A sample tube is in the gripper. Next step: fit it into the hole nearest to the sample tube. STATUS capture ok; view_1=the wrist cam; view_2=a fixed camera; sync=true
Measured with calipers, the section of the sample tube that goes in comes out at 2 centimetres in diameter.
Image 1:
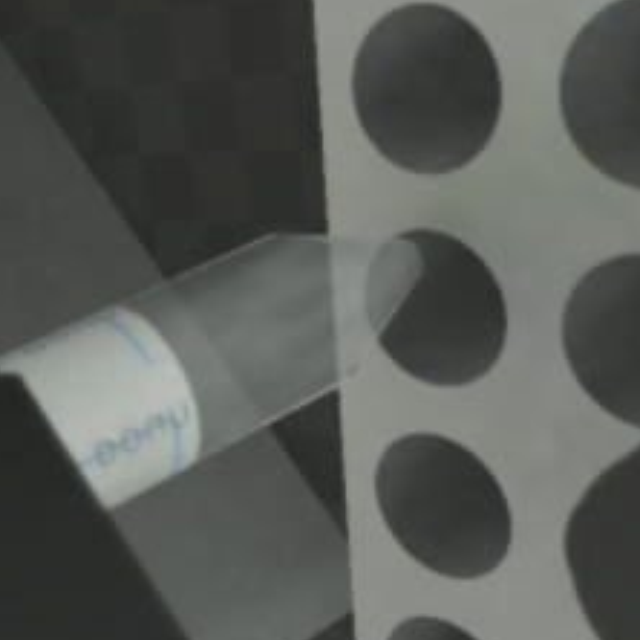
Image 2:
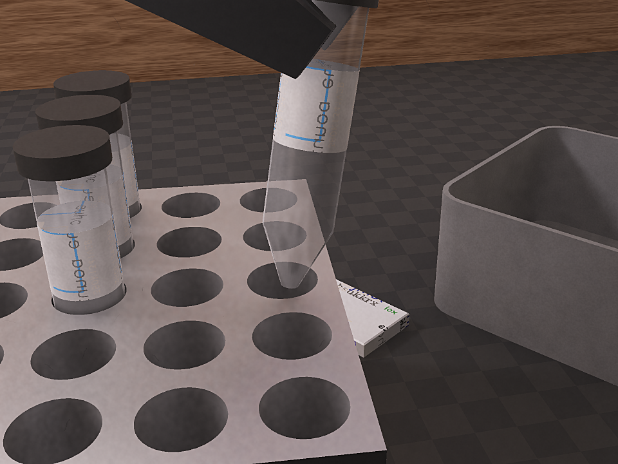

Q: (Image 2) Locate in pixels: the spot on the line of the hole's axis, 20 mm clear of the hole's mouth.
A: (280,219)

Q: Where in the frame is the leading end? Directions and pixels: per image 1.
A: (408,258)

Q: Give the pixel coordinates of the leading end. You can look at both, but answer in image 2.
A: (289,284)

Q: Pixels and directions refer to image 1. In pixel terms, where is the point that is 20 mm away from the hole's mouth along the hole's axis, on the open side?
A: (334,356)

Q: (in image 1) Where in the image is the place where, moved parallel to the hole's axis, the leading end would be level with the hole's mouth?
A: (419,253)

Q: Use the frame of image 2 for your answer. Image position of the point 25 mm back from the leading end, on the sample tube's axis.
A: (301,201)

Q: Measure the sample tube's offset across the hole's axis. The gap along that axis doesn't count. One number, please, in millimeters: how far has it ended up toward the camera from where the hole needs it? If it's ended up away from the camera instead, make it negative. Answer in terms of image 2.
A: +7 mm

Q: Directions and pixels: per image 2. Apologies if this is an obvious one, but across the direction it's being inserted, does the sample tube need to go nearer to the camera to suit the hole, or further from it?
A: further

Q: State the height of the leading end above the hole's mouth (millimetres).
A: 3

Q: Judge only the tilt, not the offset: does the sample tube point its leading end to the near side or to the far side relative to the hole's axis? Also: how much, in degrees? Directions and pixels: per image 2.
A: 8° to the near side

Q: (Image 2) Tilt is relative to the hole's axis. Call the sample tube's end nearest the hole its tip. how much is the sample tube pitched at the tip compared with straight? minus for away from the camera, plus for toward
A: +8°

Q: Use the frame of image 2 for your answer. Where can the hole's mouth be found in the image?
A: (282,279)

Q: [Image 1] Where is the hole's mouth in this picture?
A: (432,309)

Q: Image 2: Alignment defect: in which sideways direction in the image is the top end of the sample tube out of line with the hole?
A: Right

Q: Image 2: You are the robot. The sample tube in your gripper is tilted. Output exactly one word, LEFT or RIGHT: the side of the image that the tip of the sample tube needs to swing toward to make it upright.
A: RIGHT

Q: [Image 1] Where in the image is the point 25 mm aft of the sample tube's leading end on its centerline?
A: (256,333)

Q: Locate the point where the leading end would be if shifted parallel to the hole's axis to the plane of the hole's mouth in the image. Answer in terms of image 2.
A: (289,292)

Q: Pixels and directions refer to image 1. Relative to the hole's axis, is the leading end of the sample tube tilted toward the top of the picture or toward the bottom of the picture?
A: up
